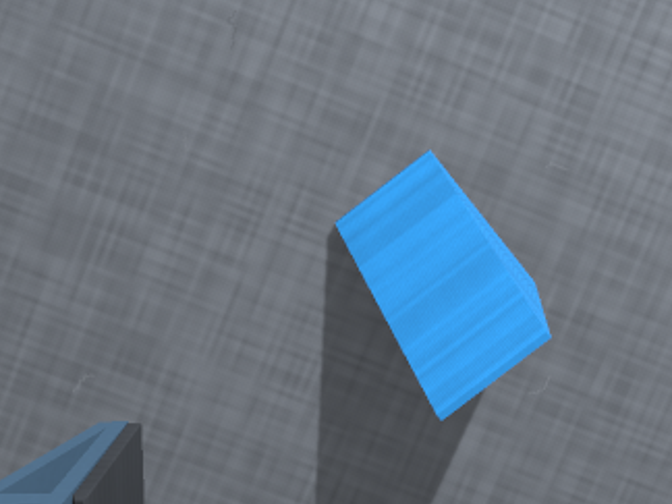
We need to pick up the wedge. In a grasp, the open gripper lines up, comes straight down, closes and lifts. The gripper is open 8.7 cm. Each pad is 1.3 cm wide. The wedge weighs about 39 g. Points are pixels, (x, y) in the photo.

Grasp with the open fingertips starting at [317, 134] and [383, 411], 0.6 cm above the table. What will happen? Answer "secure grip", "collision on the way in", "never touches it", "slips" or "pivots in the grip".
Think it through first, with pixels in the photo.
Way in: clear.
The fingers overlap it by 1.1 cm from their tips.
They meet a corner or a slope.
That's too steep for friction to hold.
Answer: slips
